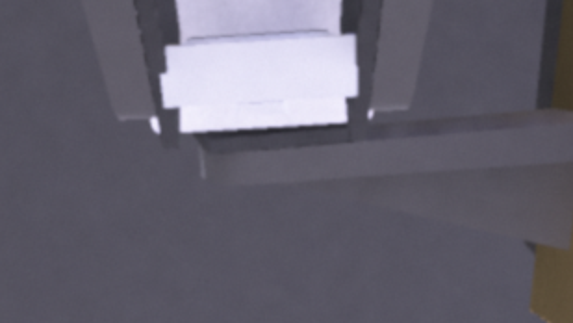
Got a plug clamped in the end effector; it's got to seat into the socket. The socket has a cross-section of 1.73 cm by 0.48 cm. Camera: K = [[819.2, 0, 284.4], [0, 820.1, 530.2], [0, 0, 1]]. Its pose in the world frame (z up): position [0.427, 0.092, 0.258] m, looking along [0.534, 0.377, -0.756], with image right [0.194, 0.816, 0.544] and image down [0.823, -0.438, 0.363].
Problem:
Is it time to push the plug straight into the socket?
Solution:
Yes. It's lined up and straight, so push it straight in.
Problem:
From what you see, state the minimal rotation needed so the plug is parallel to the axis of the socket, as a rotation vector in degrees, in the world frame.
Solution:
[0, 0, 0]
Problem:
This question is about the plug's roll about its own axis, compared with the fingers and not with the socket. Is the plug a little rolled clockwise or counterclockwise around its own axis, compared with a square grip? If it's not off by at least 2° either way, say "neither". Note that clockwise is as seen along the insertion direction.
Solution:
neither
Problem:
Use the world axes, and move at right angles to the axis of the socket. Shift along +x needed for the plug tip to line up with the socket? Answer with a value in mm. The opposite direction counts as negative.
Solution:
0.0
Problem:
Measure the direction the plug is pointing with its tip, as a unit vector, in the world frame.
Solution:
[0.00, 0.53, -0.85]
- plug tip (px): (258,56)
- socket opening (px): (258,56)
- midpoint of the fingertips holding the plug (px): (262,86)
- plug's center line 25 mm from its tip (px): (258,70)
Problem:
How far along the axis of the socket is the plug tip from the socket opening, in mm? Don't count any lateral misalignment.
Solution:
Hard to tell when looking along the axis: roughly 0 to 8 mm. A side view would help.
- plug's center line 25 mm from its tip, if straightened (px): (258,70)
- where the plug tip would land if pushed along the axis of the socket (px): (258,56)
